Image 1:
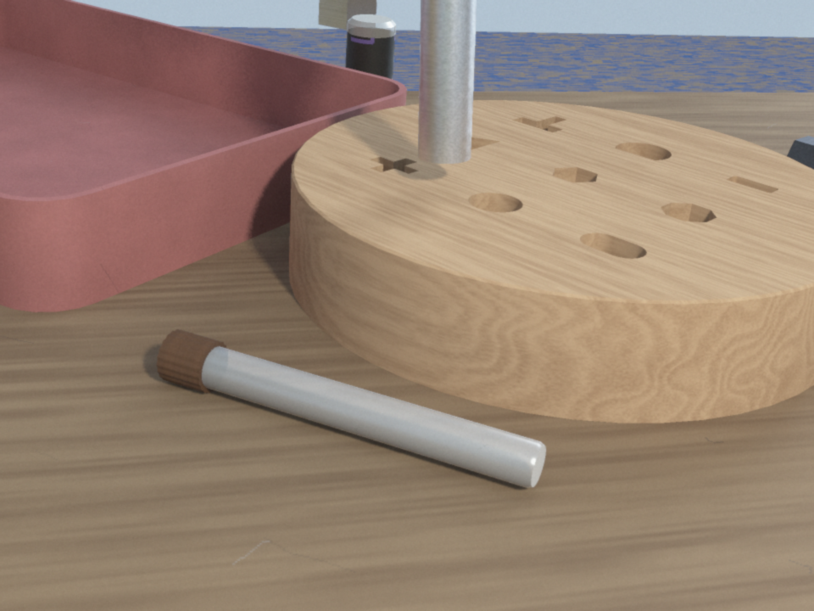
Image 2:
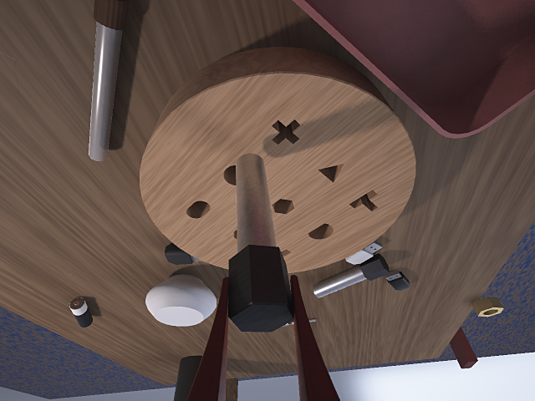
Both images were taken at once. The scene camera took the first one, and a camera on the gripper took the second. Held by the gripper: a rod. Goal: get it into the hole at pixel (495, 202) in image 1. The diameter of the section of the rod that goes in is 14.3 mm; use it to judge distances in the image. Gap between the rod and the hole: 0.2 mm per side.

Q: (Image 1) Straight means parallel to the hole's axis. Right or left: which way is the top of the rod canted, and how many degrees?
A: Left, 3 degrees

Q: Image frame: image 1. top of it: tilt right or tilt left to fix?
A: right

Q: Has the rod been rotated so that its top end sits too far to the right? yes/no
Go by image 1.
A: no

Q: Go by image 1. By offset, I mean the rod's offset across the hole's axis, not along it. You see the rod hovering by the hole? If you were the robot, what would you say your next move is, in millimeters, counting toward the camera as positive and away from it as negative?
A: +6.4 mm

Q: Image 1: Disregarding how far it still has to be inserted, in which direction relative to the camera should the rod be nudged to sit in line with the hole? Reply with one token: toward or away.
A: toward

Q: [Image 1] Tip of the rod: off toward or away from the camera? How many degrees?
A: Toward, 3°

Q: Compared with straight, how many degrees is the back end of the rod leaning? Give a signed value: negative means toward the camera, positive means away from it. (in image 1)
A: +3°

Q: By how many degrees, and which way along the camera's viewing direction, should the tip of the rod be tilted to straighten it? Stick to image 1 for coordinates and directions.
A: 3° away from the camera

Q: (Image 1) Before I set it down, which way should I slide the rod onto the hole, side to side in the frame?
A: Right
